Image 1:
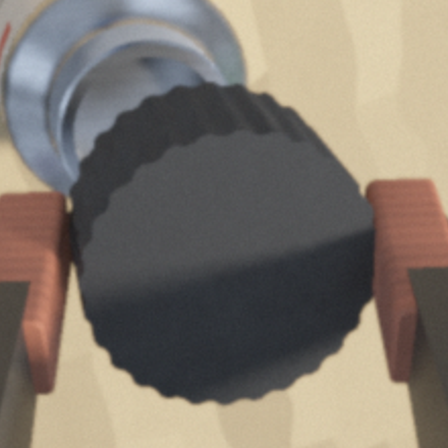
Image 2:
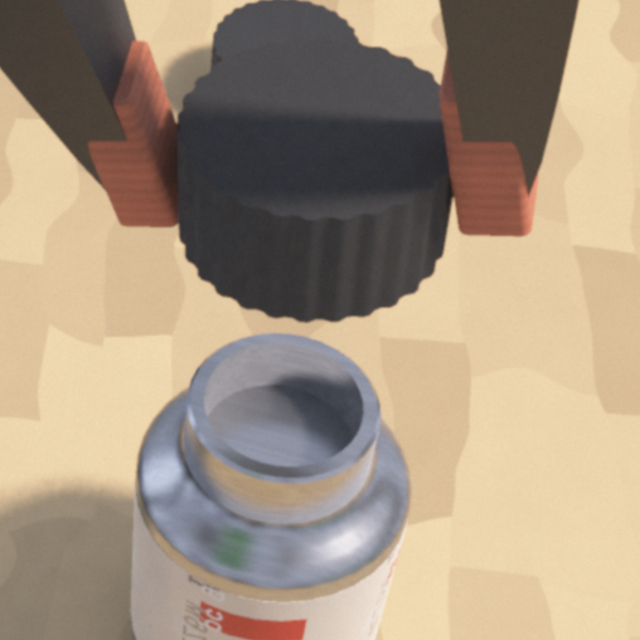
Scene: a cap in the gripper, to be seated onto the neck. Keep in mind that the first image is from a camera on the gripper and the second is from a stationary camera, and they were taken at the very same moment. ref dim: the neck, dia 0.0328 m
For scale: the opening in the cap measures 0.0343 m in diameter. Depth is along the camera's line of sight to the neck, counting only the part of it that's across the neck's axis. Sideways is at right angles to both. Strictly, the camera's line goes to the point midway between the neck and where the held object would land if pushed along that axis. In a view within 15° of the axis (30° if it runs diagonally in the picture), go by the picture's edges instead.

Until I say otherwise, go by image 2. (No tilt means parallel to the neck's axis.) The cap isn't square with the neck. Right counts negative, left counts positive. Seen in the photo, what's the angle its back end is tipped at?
3°
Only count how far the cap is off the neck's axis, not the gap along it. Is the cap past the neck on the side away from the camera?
Yes
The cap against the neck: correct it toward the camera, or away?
toward the camera
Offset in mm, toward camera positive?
-1.4 mm
